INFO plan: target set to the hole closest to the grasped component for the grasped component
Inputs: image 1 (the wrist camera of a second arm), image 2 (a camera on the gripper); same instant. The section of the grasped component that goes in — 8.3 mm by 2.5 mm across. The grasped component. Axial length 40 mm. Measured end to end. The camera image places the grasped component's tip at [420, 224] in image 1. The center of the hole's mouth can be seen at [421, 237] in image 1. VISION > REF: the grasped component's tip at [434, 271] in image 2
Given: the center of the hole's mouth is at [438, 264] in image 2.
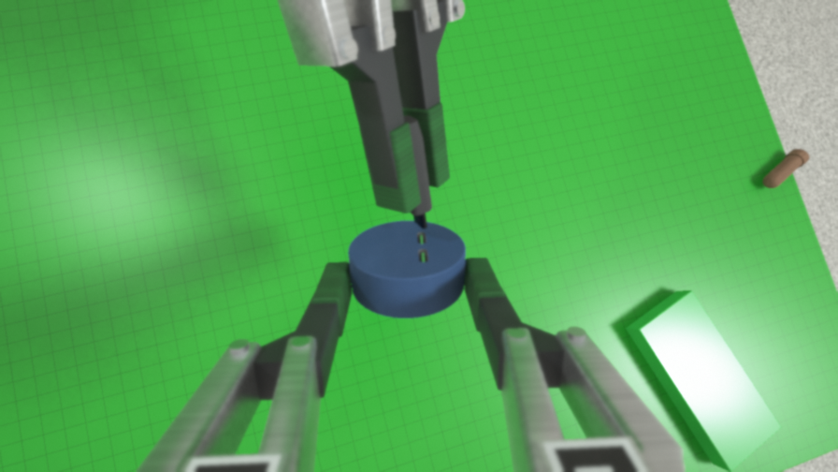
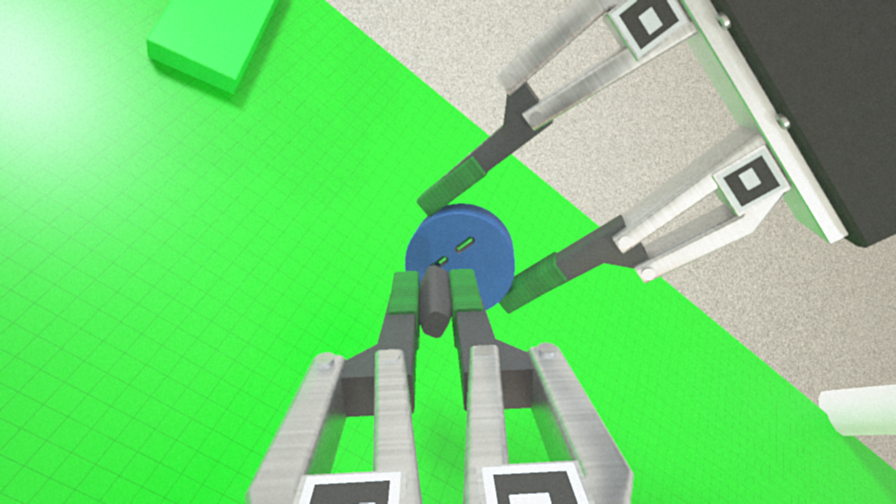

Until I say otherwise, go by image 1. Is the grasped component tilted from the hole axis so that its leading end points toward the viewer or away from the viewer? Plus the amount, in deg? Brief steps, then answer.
If it were straight, the grasped component would be seen about 63° from end-on
It's seen about 58° from end-on
Its back end leans 63 - 58 = 5° toward the viewer, so its leading end points away from the viewer
Answer: 5° away
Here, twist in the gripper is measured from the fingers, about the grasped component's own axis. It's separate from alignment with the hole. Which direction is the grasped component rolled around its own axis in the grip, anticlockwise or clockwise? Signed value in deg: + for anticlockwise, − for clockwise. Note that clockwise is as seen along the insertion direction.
-28
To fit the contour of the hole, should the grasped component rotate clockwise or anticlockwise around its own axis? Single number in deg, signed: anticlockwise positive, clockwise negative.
-24
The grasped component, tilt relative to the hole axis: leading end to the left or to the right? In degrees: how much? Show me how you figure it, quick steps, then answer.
Leading end at [420, 224]
30 mm back along its center line: [408, 148]
If it were straight, that would be at [419, 145]
The difference has a component of 10.8 px to the left
At about 2.97 px/mm, that's 10.8 / 2.97 = 3.6 mm
Its back end leans asin(3.6 / 30) = 7° that way, so its leading end points to the right
Answer: 7° right
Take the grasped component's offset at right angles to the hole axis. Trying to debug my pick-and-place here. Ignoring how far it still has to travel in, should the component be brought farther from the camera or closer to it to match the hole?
Closer
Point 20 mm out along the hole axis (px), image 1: [421, 188]
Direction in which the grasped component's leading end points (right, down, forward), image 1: [0.13, 0.82, 0.56]
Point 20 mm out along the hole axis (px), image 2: [431, 284]
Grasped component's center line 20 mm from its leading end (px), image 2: [434, 295]
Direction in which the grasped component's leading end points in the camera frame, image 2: [-0.05, -0.36, 0.93]
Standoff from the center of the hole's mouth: 5.0 mm
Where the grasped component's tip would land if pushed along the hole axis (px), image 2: [435, 266]
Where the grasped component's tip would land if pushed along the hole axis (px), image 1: [420, 235]
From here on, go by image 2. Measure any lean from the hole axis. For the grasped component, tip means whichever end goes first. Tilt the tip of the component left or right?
Right
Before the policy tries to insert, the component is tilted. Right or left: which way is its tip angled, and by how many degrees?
Left, 9 degrees
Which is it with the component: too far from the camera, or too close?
Too far from the camera, 1.5 mm.
